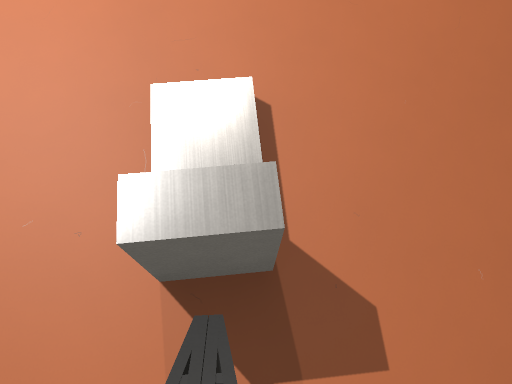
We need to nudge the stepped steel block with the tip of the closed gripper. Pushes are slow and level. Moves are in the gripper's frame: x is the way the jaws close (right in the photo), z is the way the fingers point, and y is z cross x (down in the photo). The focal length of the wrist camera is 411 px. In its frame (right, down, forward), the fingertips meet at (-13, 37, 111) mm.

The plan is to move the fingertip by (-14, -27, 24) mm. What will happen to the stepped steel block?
It slides, and turns clockwise by about 10° (seen from above).
